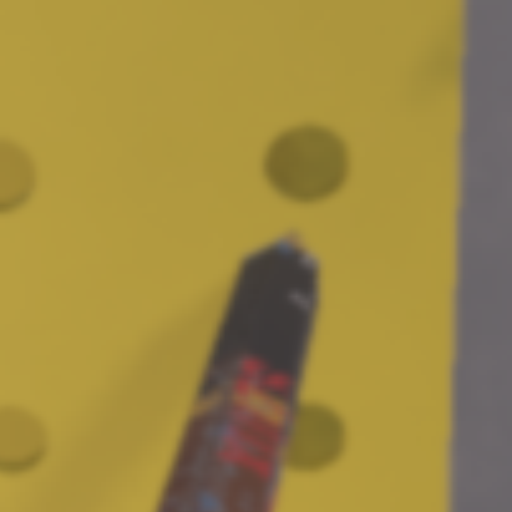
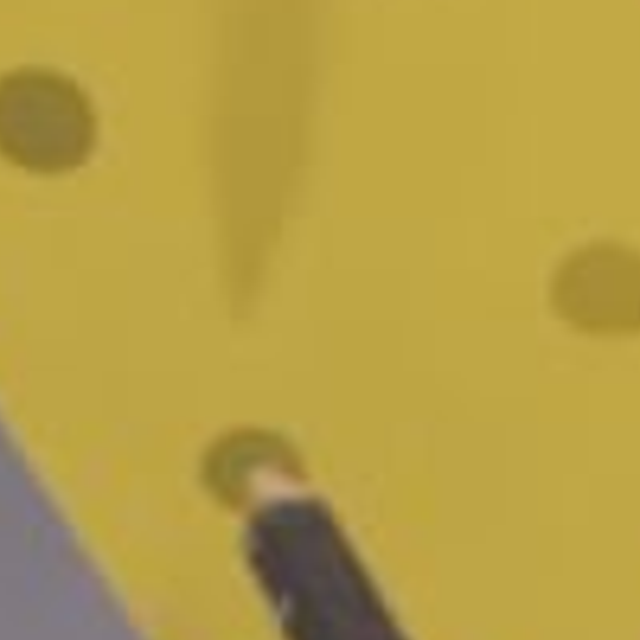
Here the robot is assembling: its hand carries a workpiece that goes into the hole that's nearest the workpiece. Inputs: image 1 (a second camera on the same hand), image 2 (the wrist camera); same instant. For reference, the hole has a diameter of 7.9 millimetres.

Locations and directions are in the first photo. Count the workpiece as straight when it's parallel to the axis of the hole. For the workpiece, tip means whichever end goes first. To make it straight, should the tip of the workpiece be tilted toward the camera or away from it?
The tip should be tilted 7.7° toward the camera.

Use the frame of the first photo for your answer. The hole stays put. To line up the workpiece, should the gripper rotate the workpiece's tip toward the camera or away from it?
Rotate the tip 7.7° toward the camera.

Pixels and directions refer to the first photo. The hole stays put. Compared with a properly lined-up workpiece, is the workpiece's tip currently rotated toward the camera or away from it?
The tip is rotated 7.7° away from the camera.

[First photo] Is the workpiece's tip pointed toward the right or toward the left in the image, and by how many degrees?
Toward the right, 7.6°

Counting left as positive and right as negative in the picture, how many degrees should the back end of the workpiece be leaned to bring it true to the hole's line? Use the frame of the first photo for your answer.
-7.6°

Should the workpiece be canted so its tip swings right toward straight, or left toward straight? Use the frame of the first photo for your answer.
Left

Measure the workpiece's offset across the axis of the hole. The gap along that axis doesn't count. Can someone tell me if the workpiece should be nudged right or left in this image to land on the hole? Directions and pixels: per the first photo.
It should be nudged right.

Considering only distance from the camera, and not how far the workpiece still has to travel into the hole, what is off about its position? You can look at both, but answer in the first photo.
It is too far from the camera

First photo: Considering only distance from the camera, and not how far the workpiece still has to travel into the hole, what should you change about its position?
Move it closer to the camera

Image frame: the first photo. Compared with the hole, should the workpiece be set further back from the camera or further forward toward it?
Further forward
